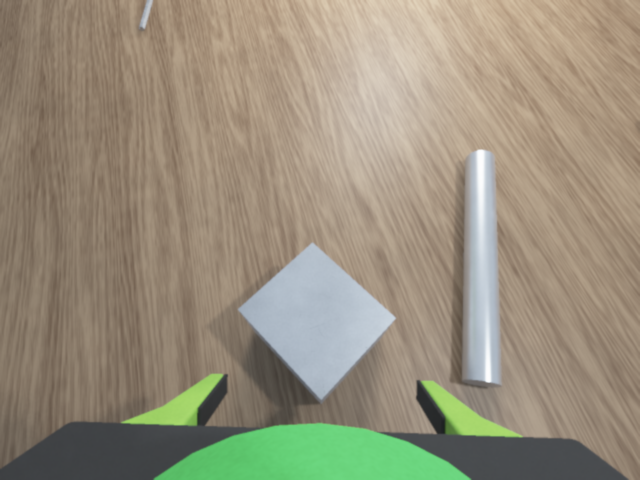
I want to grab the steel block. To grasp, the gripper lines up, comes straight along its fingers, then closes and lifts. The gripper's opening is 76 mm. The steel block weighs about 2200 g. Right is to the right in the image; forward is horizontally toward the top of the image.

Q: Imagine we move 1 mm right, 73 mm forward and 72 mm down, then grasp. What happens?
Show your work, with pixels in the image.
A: Open fingertips: (265, 276) and (379, 279)
Their height above the table: 49 mm
Way in: clear.
The fingers overlap it by 14 mm from their tips.
They meet a corner or a slope.
That's too steep for friction to hold.
Answer: It slips out of the fingers as they lift.

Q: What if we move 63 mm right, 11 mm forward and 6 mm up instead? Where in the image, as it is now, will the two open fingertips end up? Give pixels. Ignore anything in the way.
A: (383, 352) and (573, 358)
